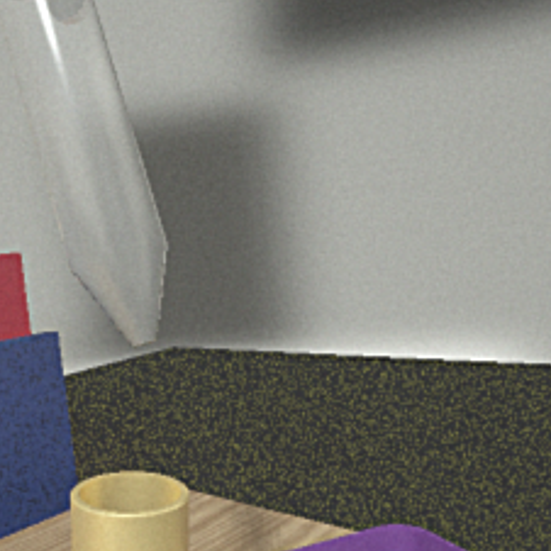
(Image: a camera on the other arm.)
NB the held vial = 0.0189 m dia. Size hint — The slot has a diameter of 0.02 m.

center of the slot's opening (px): x=129, y=491
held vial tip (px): x=144, y=343
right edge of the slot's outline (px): x=181, y=490
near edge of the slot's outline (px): x=129, y=511
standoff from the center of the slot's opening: 29 mm
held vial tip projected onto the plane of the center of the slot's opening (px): x=146, y=493
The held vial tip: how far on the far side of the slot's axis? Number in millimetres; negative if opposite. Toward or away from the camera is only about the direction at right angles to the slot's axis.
-1
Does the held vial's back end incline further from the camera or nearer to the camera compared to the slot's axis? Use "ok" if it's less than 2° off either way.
further
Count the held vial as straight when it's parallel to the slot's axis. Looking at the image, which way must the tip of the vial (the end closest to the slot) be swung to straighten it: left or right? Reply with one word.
left
